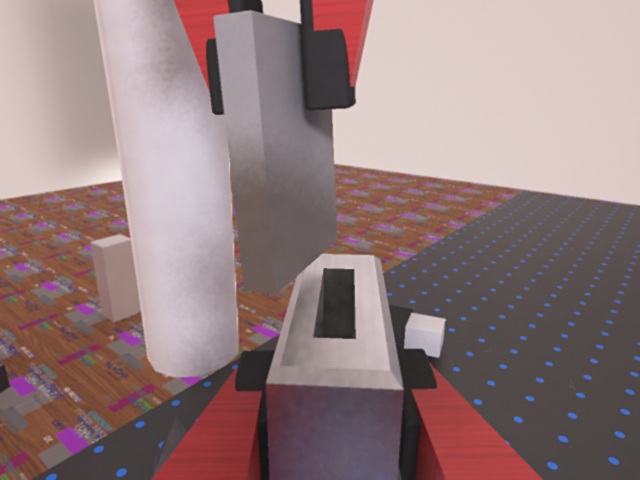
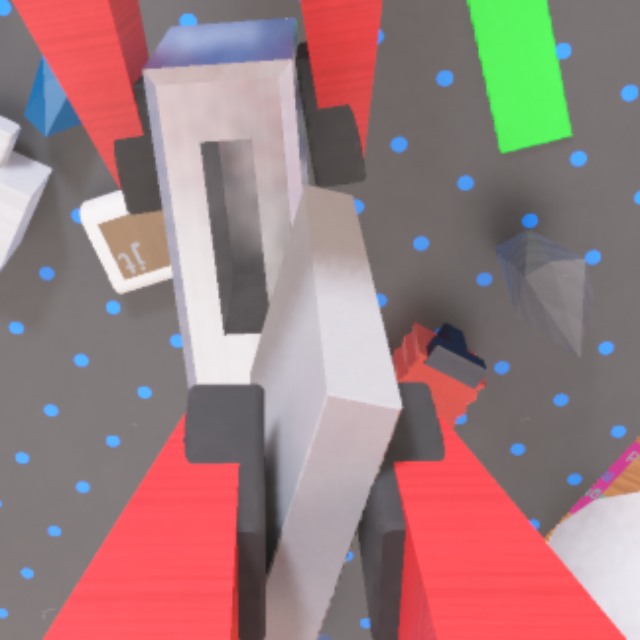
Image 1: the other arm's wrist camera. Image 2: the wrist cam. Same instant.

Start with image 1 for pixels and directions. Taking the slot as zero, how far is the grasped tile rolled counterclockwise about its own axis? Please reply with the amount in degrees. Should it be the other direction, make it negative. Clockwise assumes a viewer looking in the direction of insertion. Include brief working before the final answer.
Across its leading end, its midline runs from (282, 261) to (311, 264)
Matched to the slot, that would run from (280, 262) to (312, 262)
So it's rolled about 19° clockwise
So: -19

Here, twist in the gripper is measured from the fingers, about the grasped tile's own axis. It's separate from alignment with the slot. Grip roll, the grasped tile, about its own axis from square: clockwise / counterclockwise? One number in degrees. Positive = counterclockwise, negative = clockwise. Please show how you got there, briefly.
Across its leading end, its midline runs from (282, 261) to (311, 264)
Square in the fingers, that would run from (281, 262) to (312, 262)
So it's rolled about 14° clockwise
So: -14

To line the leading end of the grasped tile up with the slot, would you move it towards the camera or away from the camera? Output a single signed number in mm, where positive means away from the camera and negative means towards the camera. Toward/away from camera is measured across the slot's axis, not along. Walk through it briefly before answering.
Image 1: leading end at (296, 262), slot at (337, 297)
Image 2: leading end at (299, 287), slot at (237, 241)
Let g be the gap along the axis, d the offset away from image 1's camera, and s the offset to the right in image 1
s ≈ -8.3 mm
In image 1 it looks 7.1 mm out along the axis: 0.9 g + 0.43 d + 0.02 s = 7.1
In image 2 it looks 4.8 mm out along the axis: 0.46 g + 0.84 d + 0.29 s = 4.8
Solving: g = 5.4 mm, d = 5.6 mm
So: -5.6

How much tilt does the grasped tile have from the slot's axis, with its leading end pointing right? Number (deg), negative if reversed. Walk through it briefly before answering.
Leading end at (296, 262)
30 mm back along its center line: (286, 116)
If it were straight, that would be at (294, 115)
The difference has a component of 8.5 px left
At about 5.24 px/mm, that's 8.5 / 5.24 = 1.6 mm
Its back end leans asin(1.6 / 30) = 3° that way, so its leading end points right
So: 3

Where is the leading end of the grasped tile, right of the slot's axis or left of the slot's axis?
left

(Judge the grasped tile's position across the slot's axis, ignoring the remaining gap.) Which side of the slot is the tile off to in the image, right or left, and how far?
Left, 8.3 mm

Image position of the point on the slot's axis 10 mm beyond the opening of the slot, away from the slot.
(337, 251)

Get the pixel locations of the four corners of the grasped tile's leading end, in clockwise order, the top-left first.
(244, 290), (311, 238), (337, 240), (276, 295)

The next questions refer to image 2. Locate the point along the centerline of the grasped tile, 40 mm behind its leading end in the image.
(314, 489)

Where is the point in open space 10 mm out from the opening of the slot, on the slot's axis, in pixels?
(231, 275)

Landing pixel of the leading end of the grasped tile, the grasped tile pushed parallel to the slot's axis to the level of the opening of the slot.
(299, 268)

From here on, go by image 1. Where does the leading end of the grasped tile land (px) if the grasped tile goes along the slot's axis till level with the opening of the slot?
(297, 286)
